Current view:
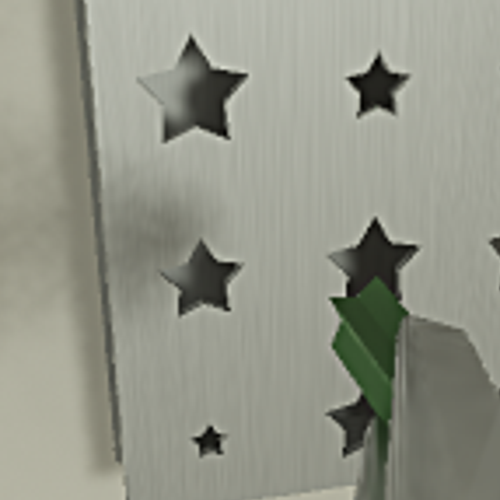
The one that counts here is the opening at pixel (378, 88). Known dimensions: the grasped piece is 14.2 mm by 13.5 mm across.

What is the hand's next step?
Roll the grasped piece 16° anticlockwise, as seen from its rear end. Shift the grasped piece 29.7 mm to the right and 19.0 mm toward the top of the picture. Then guide it straight in.
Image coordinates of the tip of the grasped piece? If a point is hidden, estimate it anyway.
(363, 315)
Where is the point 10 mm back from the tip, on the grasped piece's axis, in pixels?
(381, 339)
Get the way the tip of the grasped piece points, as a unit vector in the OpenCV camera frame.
[-0.33, -0.42, 0.85]
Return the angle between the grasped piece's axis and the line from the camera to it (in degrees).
29
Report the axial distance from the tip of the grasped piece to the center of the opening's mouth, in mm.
82.7
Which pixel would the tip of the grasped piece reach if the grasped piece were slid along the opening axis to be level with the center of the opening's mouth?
(257, 179)
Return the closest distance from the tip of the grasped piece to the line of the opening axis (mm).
35.3
